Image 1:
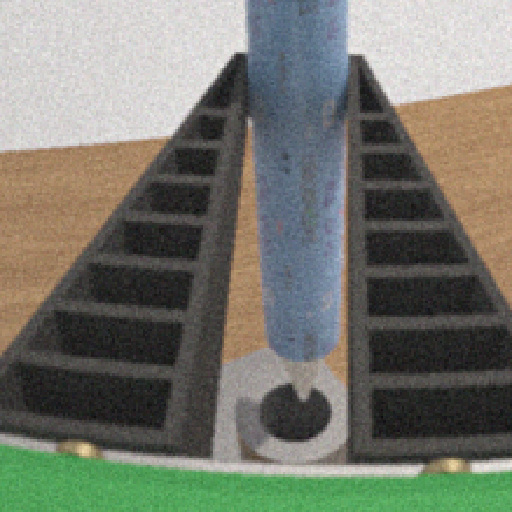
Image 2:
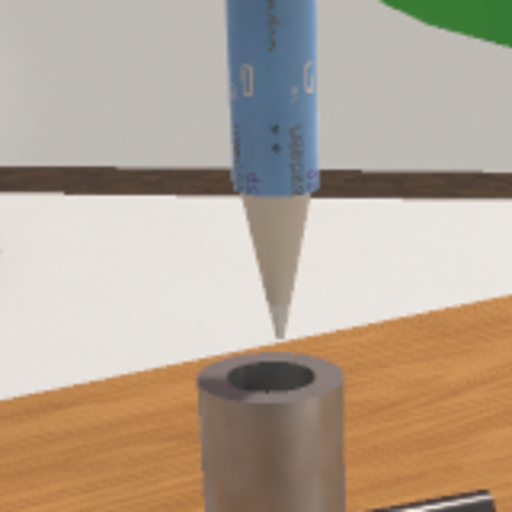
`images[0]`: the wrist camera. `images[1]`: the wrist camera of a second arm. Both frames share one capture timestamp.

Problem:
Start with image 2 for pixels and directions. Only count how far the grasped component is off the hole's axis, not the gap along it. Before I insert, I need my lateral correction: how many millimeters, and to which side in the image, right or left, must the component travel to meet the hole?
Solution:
2.3 mm, left

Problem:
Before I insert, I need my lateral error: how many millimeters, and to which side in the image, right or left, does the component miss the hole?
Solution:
2.3 mm, right

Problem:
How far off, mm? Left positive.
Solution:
-2.3 mm
